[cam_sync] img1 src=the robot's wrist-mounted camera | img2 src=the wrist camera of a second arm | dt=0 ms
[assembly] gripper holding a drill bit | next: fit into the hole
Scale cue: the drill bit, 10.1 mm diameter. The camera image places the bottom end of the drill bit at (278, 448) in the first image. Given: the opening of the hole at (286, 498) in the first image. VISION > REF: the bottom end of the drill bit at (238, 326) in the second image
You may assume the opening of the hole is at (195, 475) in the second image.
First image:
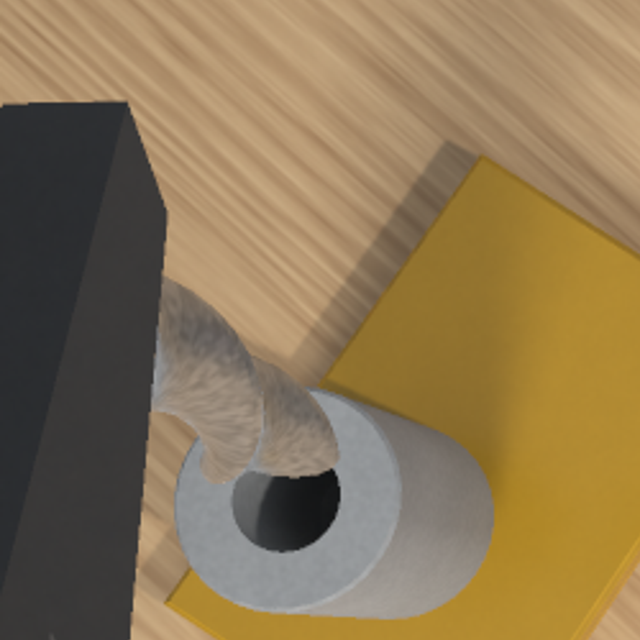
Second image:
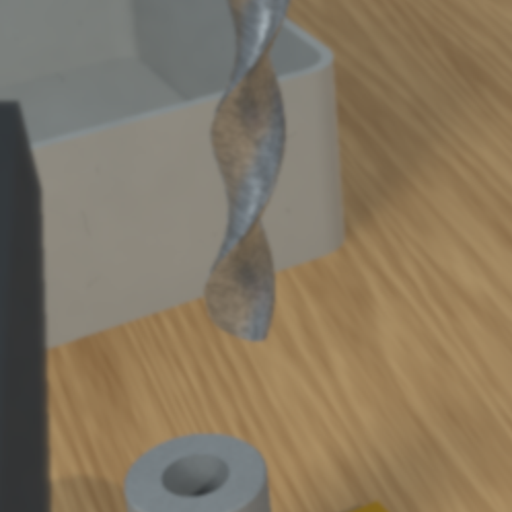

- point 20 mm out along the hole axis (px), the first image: (203, 481)
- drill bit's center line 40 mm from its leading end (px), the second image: (251, 72)
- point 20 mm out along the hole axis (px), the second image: (181, 369)
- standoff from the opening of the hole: 29 mm
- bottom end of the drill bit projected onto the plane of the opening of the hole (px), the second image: (255, 483)
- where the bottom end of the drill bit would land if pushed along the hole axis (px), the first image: (387, 477)
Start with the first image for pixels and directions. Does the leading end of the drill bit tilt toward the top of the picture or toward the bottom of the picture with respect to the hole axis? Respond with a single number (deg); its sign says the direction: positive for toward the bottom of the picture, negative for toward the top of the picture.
5.9
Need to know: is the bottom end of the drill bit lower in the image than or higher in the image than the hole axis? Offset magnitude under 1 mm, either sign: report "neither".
higher
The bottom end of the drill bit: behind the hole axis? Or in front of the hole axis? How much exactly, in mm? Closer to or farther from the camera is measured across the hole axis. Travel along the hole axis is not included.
in front, 9 mm
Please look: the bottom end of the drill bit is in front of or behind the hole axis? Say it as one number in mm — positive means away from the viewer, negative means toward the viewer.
-9
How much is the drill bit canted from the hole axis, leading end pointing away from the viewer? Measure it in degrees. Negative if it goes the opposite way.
4.8
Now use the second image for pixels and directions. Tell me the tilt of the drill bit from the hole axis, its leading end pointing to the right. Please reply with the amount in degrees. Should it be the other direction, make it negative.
-7.6
